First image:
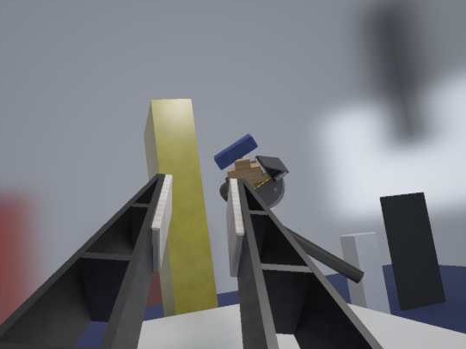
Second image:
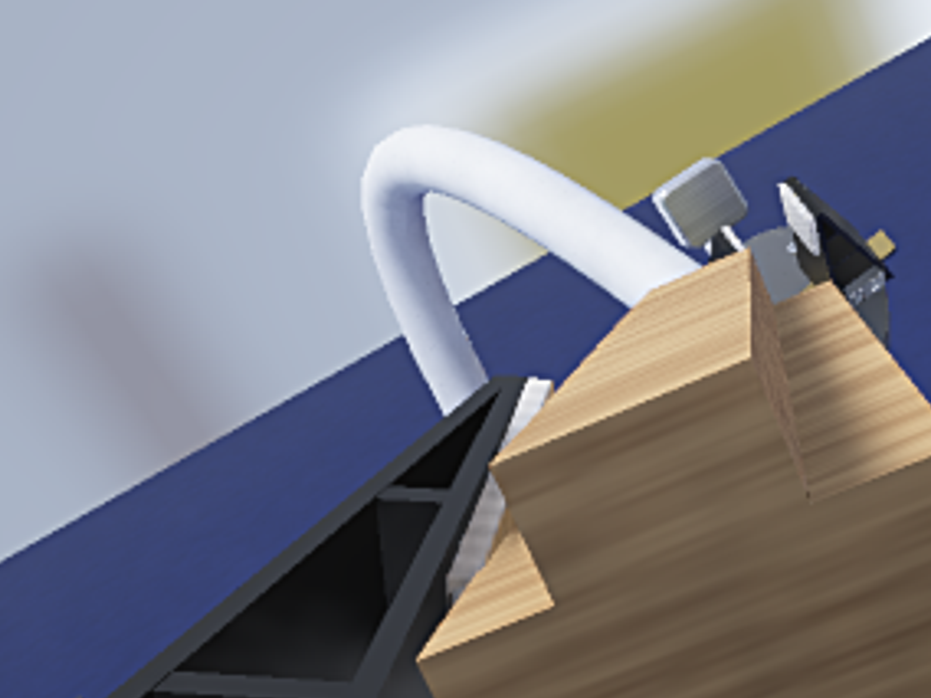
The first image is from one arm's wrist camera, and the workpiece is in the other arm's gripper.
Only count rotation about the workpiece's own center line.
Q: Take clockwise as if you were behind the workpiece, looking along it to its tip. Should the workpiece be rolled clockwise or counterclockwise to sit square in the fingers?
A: clockwise
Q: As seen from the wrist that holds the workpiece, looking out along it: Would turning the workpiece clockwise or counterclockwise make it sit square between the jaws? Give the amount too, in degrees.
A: 26 deg clockwise
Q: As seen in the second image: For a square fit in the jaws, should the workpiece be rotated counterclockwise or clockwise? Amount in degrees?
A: 26 deg clockwise
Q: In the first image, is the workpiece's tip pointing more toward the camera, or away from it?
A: toward
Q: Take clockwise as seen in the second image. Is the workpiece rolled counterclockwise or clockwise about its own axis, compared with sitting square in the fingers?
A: counterclockwise
